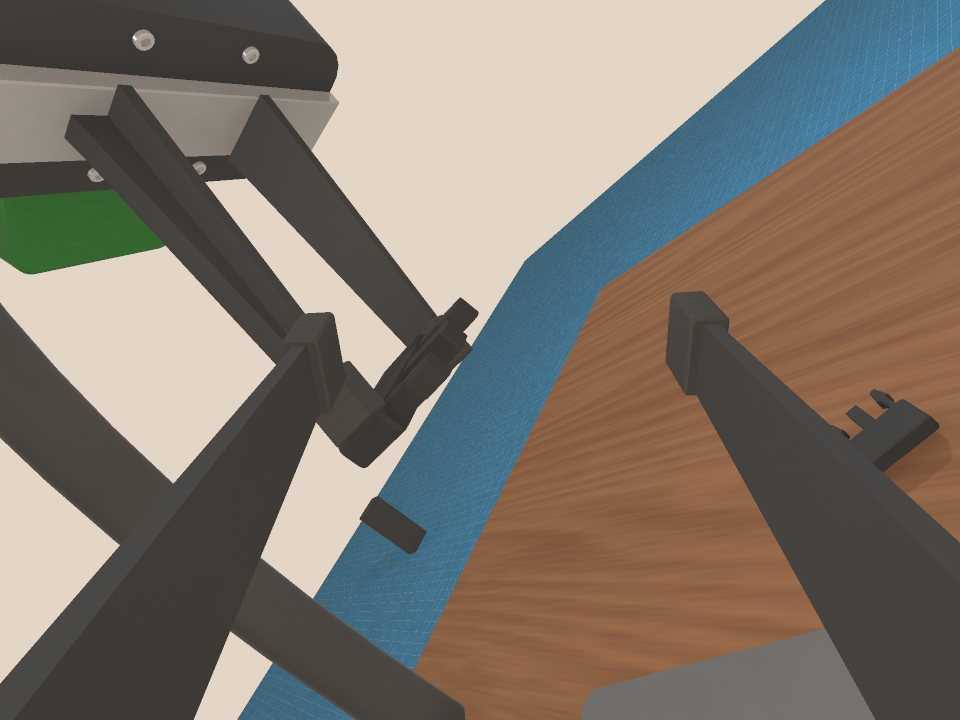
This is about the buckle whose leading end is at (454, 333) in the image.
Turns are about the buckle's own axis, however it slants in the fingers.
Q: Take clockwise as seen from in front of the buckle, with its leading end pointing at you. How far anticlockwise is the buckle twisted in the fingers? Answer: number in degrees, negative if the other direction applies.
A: 19.1
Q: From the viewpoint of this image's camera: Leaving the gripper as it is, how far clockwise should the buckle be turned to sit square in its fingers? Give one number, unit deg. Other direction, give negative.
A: 19.1
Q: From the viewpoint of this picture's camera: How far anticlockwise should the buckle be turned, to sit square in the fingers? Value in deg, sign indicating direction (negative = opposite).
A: -19.1
